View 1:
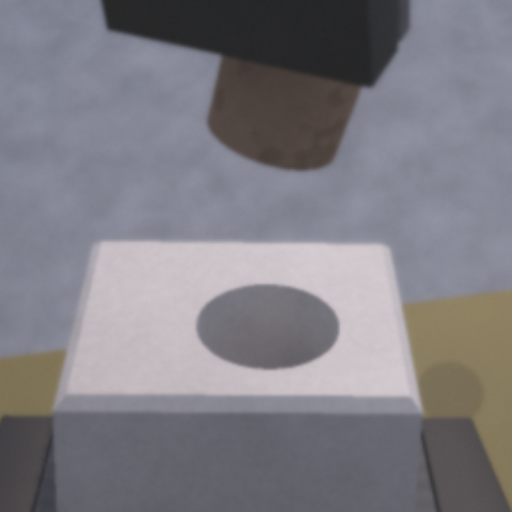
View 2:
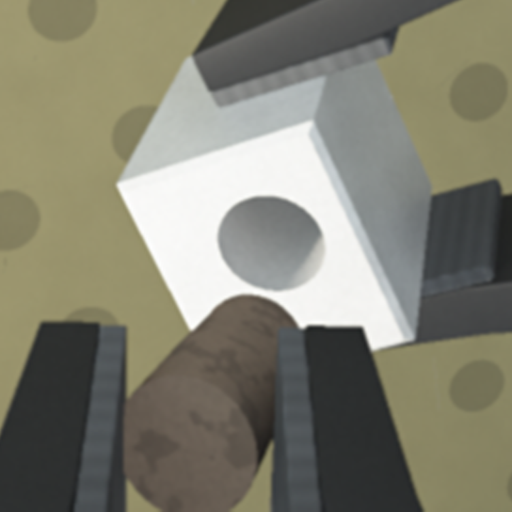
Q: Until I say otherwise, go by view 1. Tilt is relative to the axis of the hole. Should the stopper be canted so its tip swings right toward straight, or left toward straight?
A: Right
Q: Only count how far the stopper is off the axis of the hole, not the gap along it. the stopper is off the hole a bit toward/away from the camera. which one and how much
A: toward, 1.7 mm
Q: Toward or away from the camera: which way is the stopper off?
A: Toward the camera
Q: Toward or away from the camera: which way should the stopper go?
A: Away from the camera
